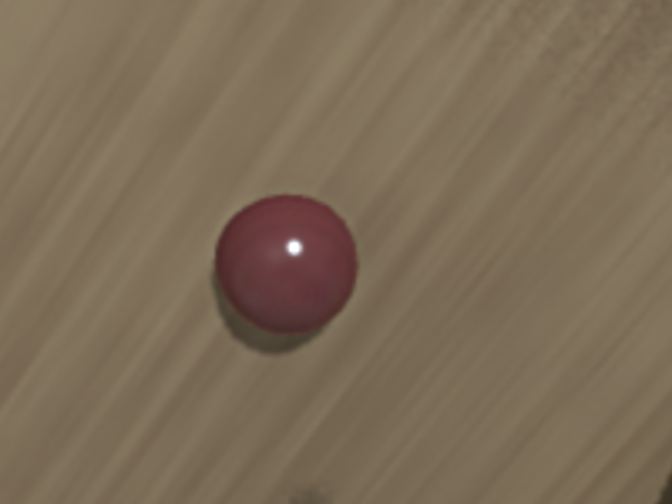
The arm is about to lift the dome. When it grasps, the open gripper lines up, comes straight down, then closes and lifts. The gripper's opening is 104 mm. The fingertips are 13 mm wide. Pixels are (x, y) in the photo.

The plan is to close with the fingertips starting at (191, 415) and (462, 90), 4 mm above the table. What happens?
It's held firmly, and lifts cleanly.
